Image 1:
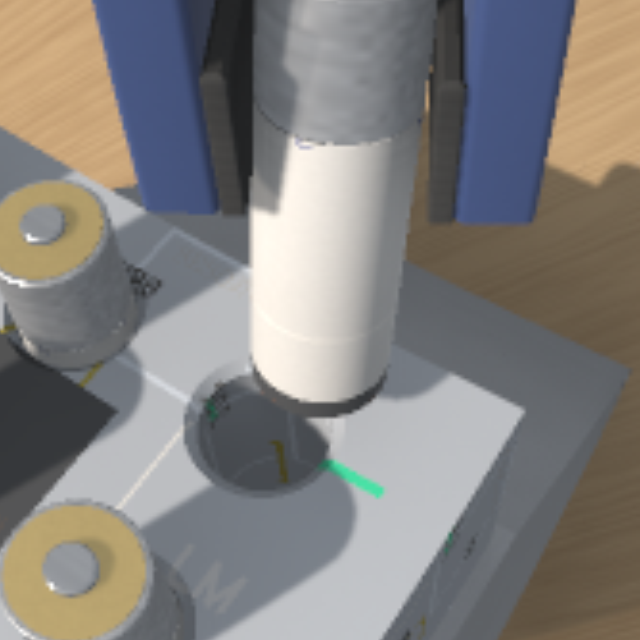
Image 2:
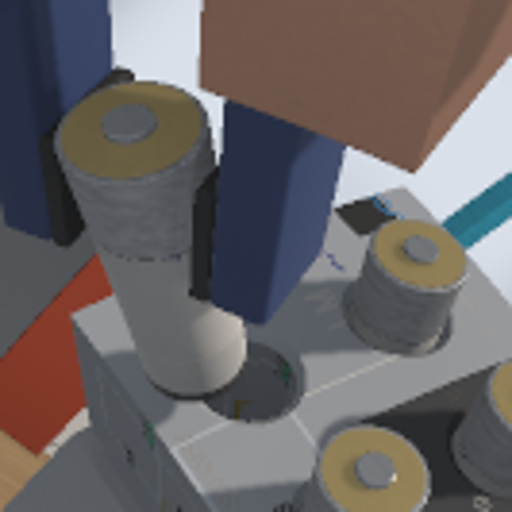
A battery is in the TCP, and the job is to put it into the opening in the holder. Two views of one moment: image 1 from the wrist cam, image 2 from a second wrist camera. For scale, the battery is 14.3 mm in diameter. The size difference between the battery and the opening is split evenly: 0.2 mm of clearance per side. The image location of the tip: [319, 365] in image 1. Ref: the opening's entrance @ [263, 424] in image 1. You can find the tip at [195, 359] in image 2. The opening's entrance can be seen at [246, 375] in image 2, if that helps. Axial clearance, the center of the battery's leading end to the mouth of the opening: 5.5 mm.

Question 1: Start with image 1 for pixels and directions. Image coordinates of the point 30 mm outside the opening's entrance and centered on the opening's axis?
[235, 264]

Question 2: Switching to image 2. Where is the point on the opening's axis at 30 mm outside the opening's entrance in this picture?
[263, 246]

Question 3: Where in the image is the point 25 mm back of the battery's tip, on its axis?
[169, 264]

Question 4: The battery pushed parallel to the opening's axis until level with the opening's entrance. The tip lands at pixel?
[195, 380]

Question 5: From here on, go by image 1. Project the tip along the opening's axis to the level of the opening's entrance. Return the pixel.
[321, 390]

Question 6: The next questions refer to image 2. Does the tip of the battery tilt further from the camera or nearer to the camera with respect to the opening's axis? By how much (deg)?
6° further

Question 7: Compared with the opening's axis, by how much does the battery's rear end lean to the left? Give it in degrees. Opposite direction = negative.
7

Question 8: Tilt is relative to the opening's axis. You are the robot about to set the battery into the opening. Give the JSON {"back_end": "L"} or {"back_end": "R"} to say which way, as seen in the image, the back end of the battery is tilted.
{"back_end": "L"}

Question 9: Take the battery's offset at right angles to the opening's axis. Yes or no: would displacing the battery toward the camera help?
No

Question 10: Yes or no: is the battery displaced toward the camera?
Yes

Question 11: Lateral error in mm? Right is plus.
-7.3 mm

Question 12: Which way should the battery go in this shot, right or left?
It should go right.
